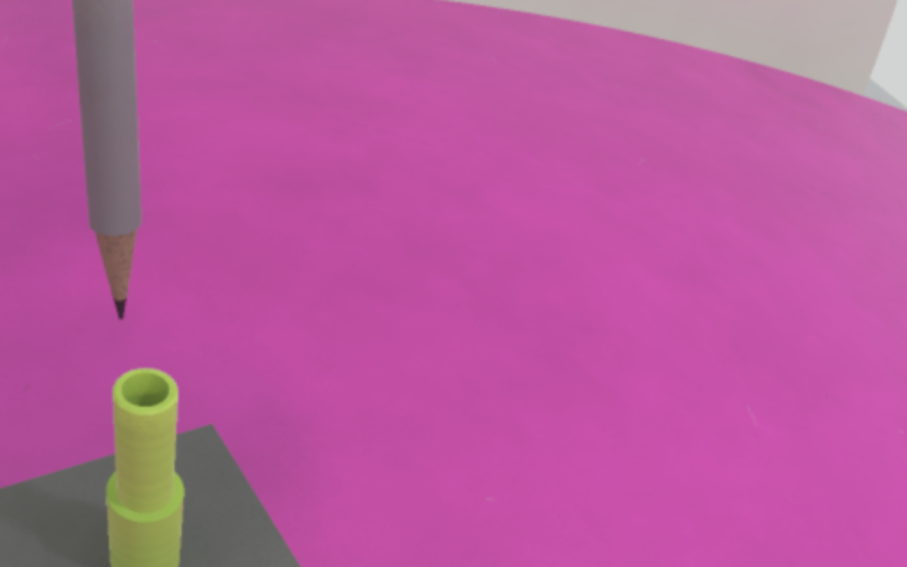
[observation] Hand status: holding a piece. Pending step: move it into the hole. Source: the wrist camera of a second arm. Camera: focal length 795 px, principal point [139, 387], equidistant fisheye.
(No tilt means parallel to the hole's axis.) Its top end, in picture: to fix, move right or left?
right

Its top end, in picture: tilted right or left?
left

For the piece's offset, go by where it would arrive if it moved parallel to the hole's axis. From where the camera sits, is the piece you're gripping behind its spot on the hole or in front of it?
In front

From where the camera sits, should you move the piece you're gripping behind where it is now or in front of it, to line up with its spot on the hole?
Behind

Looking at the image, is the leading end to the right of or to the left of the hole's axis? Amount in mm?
Left, 3.6 mm

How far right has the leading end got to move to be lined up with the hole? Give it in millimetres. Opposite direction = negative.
3.6

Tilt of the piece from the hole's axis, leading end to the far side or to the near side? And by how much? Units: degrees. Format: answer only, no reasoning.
Near side, 3.6°

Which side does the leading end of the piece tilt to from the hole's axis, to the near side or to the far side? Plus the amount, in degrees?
Near side, 3.6°
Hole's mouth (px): [145, 389]
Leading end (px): [121, 318]
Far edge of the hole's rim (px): [144, 372]
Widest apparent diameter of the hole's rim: 48 px
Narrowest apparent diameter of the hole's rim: 34 px
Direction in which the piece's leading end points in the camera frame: [0.03, 0.75, 0.67]
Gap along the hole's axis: 17.5 mm
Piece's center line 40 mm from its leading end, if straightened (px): [115, 59]
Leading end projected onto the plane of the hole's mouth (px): [123, 401]
